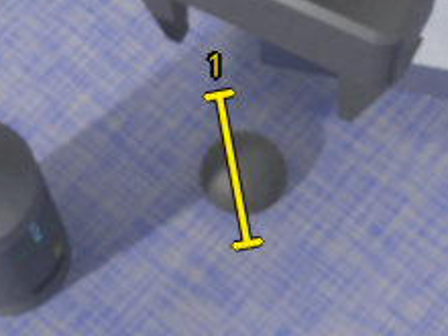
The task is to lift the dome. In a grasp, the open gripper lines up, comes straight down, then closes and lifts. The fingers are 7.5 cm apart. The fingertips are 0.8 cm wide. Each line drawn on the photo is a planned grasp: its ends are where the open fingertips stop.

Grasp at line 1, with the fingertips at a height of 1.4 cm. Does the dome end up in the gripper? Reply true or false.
false
